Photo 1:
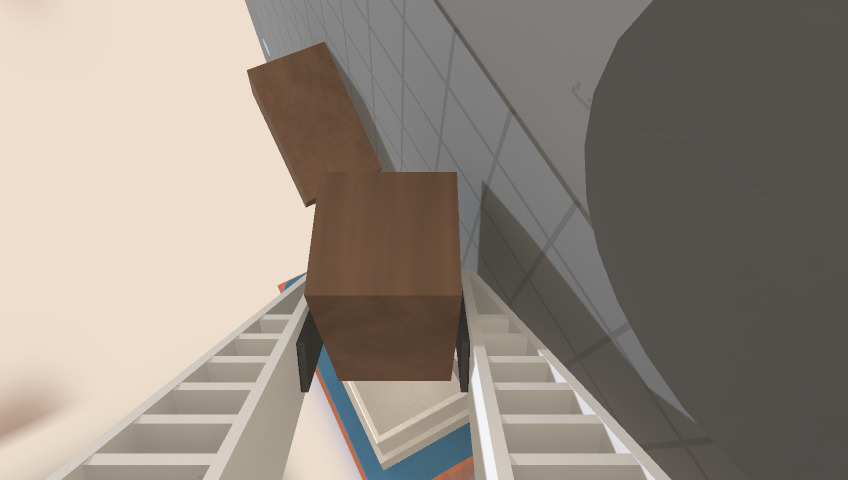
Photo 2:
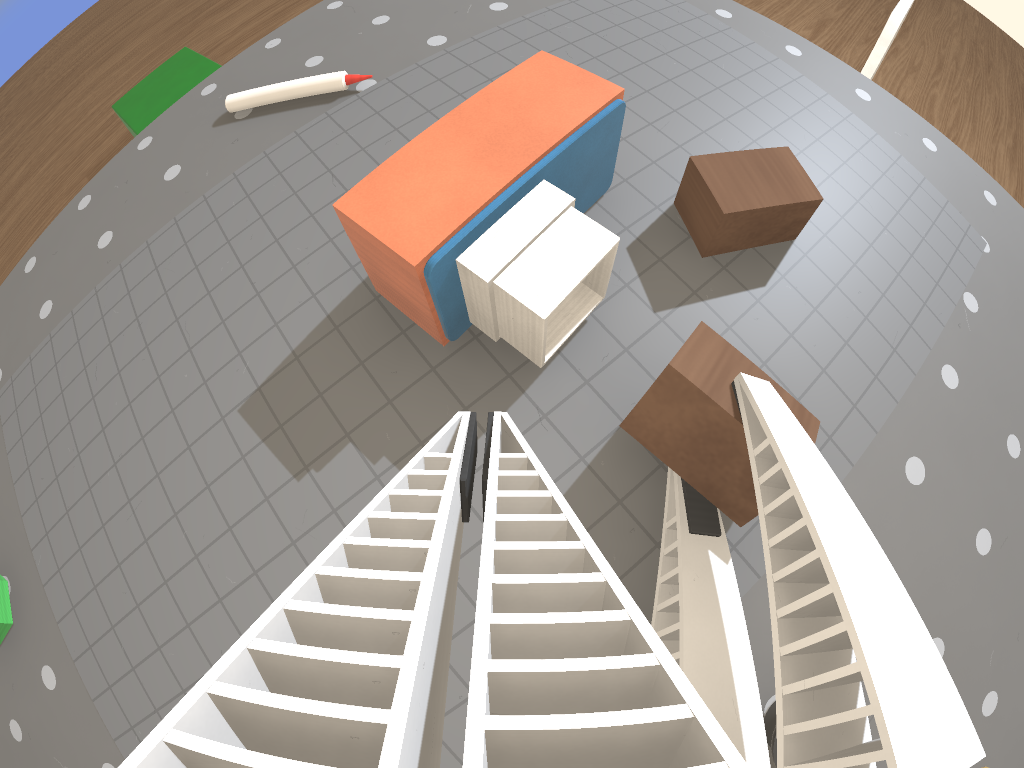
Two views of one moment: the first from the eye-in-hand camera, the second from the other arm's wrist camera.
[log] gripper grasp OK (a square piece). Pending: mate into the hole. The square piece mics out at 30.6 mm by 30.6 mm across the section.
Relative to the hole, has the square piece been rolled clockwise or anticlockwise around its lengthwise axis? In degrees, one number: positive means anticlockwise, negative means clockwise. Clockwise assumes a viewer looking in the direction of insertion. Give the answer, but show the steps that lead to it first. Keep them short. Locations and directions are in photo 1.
Across its tip, its midline runs from (343, 328) to (449, 328)
Matched to the hole, that would run from (347, 352) to (442, 306)
So it's rolled about 28° clockwise
Answer: -28
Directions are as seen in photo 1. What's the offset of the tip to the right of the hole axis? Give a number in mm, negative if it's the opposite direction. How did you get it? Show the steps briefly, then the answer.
Tip at (396, 328), hole at (402, 365)
Gap along the axis ≈ 34.4 mm
Pushed straight in, it lands at (404, 368)
Its miss has a component of 0.9 px to the right
Scale that way ≈ 2.95 px/mm
Offset = 0.9 / 2.95 = 0.3 mm
Answer: 0.3
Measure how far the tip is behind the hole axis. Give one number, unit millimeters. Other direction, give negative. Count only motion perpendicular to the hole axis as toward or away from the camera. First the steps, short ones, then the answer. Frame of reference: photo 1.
Photo 1: tip at (396, 328), hole at (402, 365)
Photo 2: tip at (661, 372), hole at (579, 306)
Let g be the gap along the axis, d the offset away from photo 1's camera, and s the offset to the right in photo 1
s ≈ 0.3 mm
In photo 1 it looks 10.4 mm out along the axis: 0.33 g + 0.94 d = 10.4
In photo 2 it looks 33.4 mm out along the axis: 0.97 g + 0.15 d + 0.17 s = 33.4
Solving: g = 34.5 mm, d = -1.1 mm
Answer: -1.1
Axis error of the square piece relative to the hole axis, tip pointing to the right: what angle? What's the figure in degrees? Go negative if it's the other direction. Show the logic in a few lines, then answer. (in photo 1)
Tip at (396, 328)
50 mm back along its center line: (386, 234)
If it were straight, that would be at (377, 236)
The difference has a component of 9.0 px to the right
At about 4.76 px/mm, that's 9.0 / 4.76 = 1.9 mm
Its rear end leans asin(1.9 / 50) = 2° that way, so its tip points to the left
Answer: -2
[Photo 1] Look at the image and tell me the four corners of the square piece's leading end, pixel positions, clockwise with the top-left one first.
(347, 281), (448, 281), (451, 381), (338, 381)
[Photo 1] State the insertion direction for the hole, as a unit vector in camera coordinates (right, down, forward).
[0.04, 0.53, 0.85]
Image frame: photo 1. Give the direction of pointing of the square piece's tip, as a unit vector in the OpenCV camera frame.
[0.00, 0.54, 0.84]
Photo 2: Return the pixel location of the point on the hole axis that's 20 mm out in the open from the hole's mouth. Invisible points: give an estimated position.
(627, 342)
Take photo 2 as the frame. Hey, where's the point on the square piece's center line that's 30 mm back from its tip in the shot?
(733, 432)
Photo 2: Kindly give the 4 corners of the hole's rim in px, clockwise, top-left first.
(616, 244), (603, 297), (544, 363), (547, 318)
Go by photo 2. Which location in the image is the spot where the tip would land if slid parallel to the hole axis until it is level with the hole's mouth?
(576, 309)
